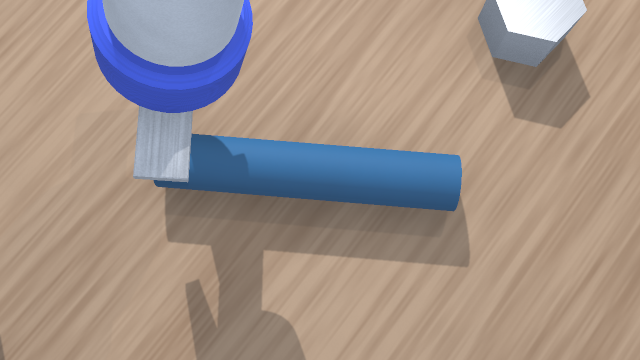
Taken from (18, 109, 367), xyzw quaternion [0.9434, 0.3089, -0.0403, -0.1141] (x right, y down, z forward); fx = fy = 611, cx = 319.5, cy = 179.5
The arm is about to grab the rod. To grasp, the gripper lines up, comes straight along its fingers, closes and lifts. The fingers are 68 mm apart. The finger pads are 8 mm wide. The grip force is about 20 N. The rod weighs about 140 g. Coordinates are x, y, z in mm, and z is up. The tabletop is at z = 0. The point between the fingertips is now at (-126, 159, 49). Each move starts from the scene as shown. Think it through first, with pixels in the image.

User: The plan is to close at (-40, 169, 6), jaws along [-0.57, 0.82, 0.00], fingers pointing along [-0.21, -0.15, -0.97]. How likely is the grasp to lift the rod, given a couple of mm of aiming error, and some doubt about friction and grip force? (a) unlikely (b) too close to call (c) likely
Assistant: Open fingertips: (303, 246) and (307, 137)
Their height above the table: 6 mm
Way in: clear.
The fingers overlap it by 29 mm from their tips.
Width at the pads: 33 mm
Once gripped, the pads press on it head-on.
Weight: about 140 g
Center of mass: (307, 171)
The pads can hold that.
Answer: c

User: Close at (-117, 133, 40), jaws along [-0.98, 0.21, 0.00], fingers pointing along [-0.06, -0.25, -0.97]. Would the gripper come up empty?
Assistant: Open fingertips: (118, 104) and (192, 191)
Their height above the table: 40 mm
Way in: clear.
Between the pads: nothing. They close 6 mm short of it.
Answer: Yes

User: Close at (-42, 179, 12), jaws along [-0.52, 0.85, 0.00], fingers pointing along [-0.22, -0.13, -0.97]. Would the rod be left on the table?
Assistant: Open fingertips: (306, 230) and (317, 120)
Their height above the table: 12 mm
Way in: clear.
The fingers overlap it by 23 mm from their tips.
Width at the pads: 32 mm
Once gripped, the pads press on it head-on.
Weight: about 140 g
Center of mass: (307, 171)
The pads can hold that.
Answer: No.

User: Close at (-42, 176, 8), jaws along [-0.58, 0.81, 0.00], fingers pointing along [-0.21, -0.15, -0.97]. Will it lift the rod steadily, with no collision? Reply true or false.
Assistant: Open fingertips: (308, 233) and (309, 124)
Their height above the table: 8 mm
Way in: clear.
The fingers overlap it by 27 mm from their tips.
Width at the pads: 33 mm
Once gripped, the pads press on it about 5° from head-on.
Weight: about 140 g
Center of mass: (307, 171)
The pads can hold that.
Answer: true

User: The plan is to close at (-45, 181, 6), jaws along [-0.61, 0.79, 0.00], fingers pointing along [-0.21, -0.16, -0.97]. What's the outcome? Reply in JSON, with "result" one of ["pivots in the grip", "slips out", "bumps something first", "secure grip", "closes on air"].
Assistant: Open fingertips: (309, 116) and (311, 224)
Their height above the table: 6 mm
Way in: clear.
The fingers overlap it by 29 mm from their tips.
Width at the pads: 34 mm
Once gripped, the pads press on it about 5° from head-on.
Weight: about 140 g
Center of mass: (307, 171)
The pads can hold that.
Answer: {"result": "secure grip"}
